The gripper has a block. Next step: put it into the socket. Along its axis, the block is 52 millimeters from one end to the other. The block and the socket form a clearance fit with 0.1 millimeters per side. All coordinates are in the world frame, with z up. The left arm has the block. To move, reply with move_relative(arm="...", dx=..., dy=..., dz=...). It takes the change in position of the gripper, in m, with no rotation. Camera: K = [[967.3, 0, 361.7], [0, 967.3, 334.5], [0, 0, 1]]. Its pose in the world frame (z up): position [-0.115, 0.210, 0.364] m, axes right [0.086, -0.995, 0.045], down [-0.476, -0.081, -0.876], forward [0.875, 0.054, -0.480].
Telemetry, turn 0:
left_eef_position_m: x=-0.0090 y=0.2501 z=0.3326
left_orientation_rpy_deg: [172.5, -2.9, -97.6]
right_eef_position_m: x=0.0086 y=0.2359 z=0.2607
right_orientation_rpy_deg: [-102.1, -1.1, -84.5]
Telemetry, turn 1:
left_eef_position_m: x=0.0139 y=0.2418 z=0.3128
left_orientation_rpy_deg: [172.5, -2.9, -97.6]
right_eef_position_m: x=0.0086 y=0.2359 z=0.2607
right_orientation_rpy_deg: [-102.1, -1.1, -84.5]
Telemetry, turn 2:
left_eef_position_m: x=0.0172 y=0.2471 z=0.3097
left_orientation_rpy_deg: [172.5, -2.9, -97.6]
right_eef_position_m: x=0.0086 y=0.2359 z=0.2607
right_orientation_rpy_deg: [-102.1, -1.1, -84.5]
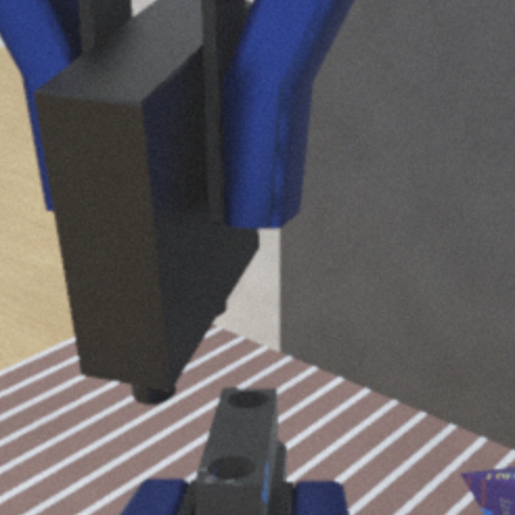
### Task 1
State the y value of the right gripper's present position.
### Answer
0.2359
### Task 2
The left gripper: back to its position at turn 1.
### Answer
move_relative(arm="left", dx=-0.0033, dy=-0.0053, dz=0.0031)
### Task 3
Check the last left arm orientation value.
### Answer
[172.5, -2.9, -97.6]
